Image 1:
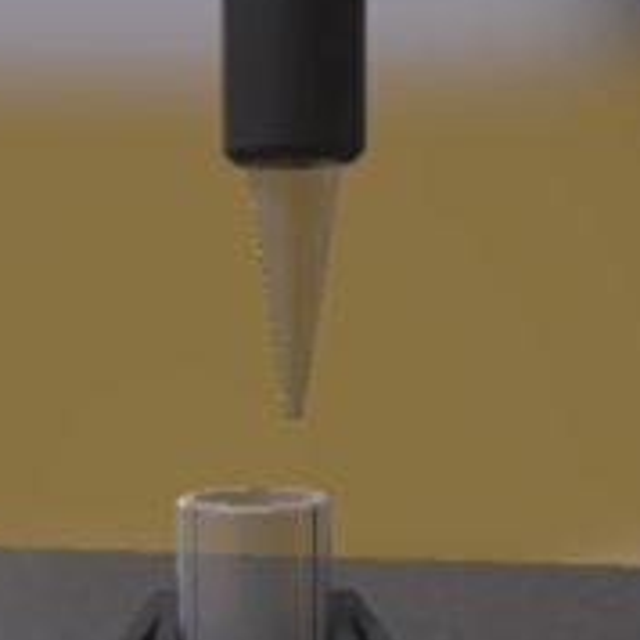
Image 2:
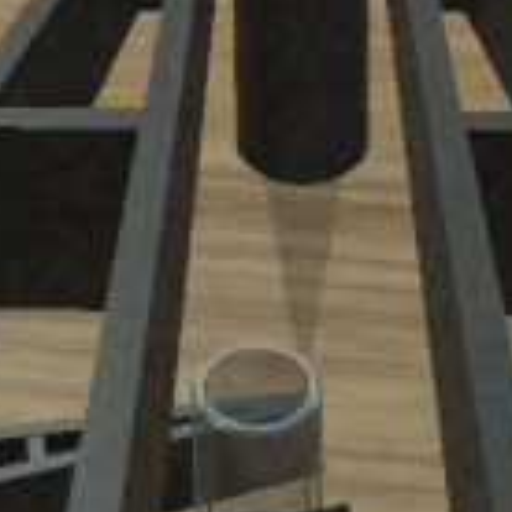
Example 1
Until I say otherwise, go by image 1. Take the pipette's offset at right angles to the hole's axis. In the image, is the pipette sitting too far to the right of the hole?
Yes
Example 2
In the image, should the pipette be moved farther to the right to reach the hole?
No
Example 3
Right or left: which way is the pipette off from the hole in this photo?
It's off to the right.
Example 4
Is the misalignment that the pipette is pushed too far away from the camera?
Yes
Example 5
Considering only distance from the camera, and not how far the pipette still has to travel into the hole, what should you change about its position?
Move it closer to the camera
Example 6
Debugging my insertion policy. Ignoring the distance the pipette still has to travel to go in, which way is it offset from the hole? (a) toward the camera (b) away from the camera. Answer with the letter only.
b
